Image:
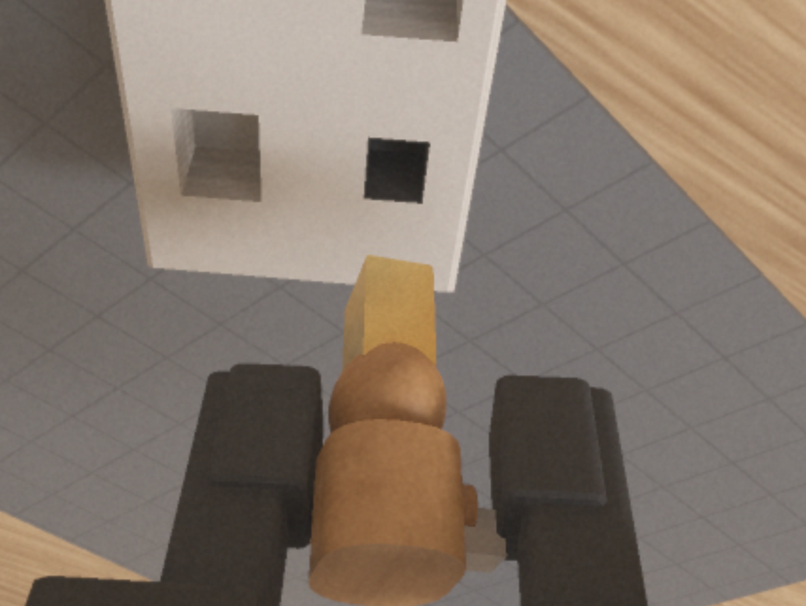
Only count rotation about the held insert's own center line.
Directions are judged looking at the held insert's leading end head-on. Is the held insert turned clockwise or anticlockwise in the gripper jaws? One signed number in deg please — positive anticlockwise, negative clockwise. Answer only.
15
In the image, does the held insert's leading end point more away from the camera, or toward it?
away
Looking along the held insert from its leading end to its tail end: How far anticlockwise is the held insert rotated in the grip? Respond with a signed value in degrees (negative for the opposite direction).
15
